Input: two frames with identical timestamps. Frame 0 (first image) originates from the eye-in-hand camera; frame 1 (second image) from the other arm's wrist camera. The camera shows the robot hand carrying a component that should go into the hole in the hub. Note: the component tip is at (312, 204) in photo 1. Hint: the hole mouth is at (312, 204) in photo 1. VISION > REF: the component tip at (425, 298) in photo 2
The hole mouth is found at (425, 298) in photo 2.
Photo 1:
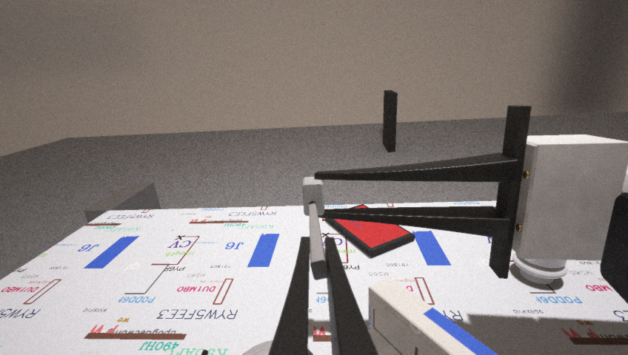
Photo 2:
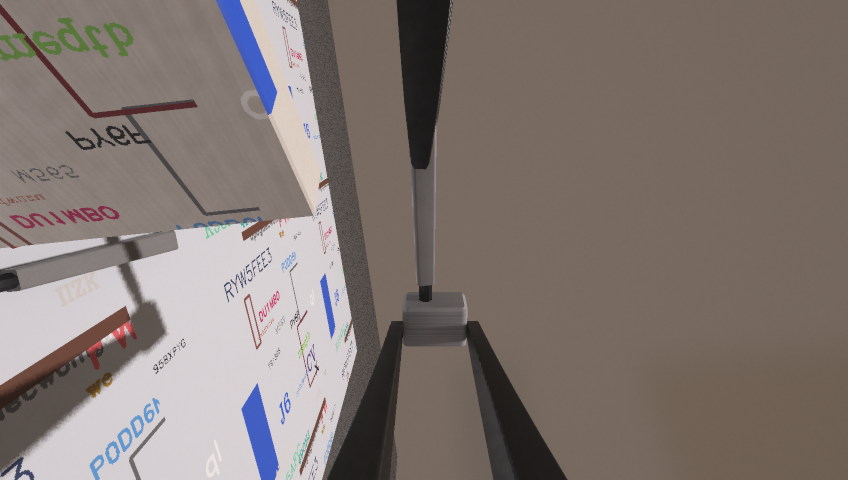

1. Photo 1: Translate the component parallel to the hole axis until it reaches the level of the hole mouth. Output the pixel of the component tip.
(312, 204)

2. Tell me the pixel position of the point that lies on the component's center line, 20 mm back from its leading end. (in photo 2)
(424, 249)

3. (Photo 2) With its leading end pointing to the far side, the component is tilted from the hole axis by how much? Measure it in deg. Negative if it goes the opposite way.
+2

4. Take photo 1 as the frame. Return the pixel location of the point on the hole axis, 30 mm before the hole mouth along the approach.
(312, 222)

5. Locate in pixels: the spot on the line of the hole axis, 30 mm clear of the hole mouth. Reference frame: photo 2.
(425, 223)

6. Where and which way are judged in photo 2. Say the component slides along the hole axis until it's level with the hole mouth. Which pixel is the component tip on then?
(425, 298)

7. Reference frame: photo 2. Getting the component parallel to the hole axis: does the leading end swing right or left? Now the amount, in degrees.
left, 1 degree

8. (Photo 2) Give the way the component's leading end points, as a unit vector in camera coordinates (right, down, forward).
[0.02, 0.92, 0.39]

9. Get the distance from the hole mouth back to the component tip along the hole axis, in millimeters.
0.2 mm
